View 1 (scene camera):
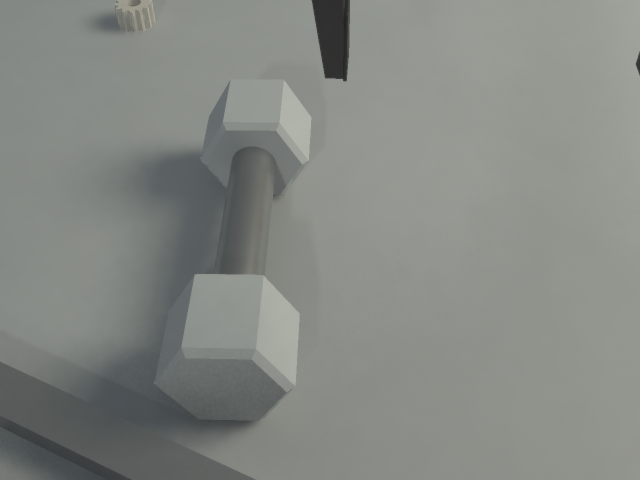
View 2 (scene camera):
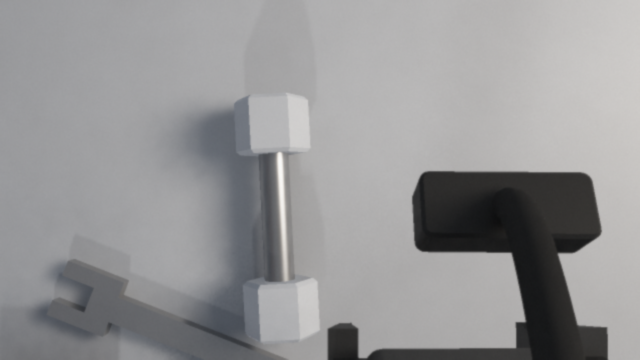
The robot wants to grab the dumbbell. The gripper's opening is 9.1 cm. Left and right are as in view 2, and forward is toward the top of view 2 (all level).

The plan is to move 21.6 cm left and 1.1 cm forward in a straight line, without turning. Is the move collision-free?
Yes.
